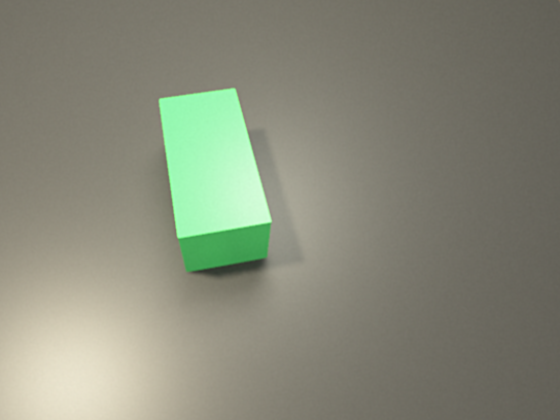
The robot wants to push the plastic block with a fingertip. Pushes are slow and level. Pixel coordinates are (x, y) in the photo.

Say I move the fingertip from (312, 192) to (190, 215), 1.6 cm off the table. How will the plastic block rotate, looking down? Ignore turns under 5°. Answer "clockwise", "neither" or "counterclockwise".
clockwise
